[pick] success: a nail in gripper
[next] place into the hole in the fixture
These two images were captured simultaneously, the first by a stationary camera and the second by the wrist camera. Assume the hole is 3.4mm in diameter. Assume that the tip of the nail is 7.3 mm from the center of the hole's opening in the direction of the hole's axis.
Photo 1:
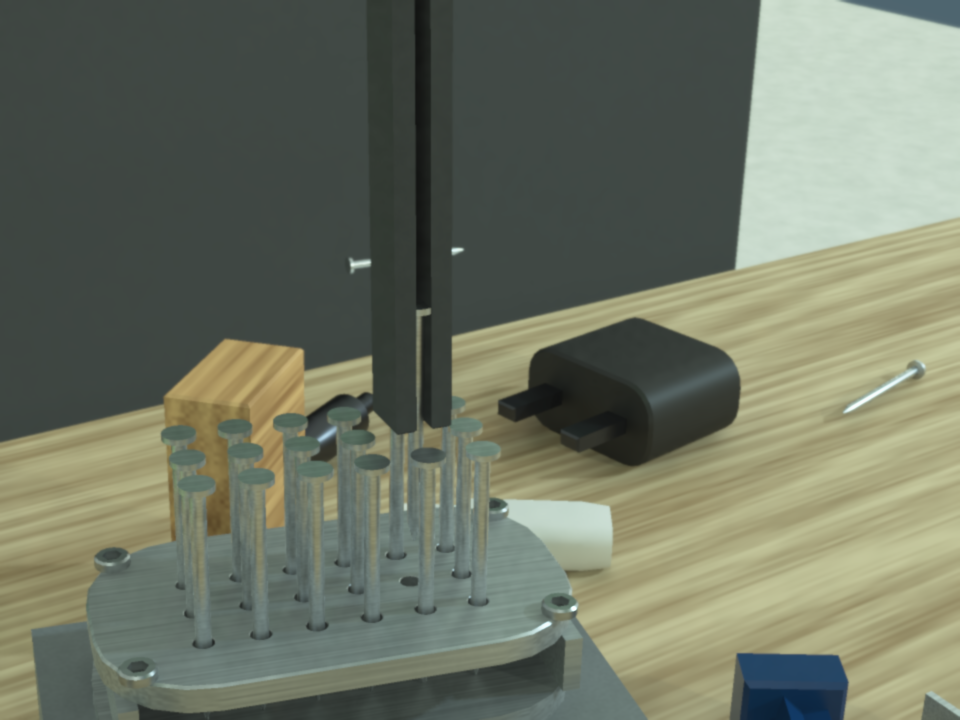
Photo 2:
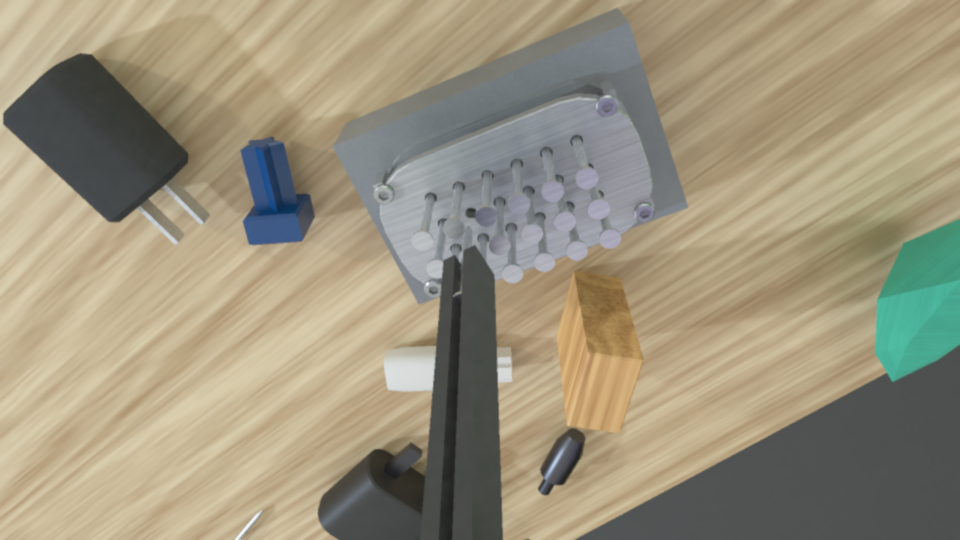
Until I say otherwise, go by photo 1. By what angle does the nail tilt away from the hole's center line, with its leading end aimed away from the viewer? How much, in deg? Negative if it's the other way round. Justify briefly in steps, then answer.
Leading end at (414, 540)
30 mm back along its center line: (416, 373)
If it were straight, that would be at (416, 373)
The difference has a component of 0.0 px away from the viewer
At about 2.55 px/mm, that's 0.0 / 2.55 = 0.0 mm
Its rear end leans asin(0.0 / 30) = 0° that way
Answer: 0
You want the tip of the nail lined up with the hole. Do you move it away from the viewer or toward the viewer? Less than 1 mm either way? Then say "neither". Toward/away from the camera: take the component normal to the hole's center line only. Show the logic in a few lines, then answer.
Photo 1: leading end at (414, 540), hole at (410, 580)
Photo 2: leading end at (468, 226), hole at (471, 213)
Let g be the gap along the axis, d the offset away from photo 1's camera, and s the offset to the right in photo 1
s ≈ 0.5 mm
In photo 1 it looks 6.6 mm out along the axis: 0.86 g + 0.52 d = 6.6
In photo 2 it looks 3.7 mm out along the axis: 0.42 g + 0.89 d + 0.17 s = 3.7
Solving: g = 7.3 mm, d = 0.6 mm
Answer: neither
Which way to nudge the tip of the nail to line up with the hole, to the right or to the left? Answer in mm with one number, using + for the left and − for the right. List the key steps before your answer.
Leading end at (414, 540), hole at (410, 580)
Gap along the axis ≈ 7.3 mm
Pushed straight in, it lands at (413, 578)
Its miss has a component of 3.2 px to the right
Scale that way ≈ 6.03 px/mm
Offset = 3.2 / 6.03 = 0.5 mm
Answer: 0.5
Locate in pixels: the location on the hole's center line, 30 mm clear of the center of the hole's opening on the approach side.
(412, 416)
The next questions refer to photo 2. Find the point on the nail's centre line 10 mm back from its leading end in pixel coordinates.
(467, 242)
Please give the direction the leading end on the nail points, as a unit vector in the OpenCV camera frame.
[0.02, -0.49, 0.87]
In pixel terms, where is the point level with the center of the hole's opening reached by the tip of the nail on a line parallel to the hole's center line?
(469, 215)
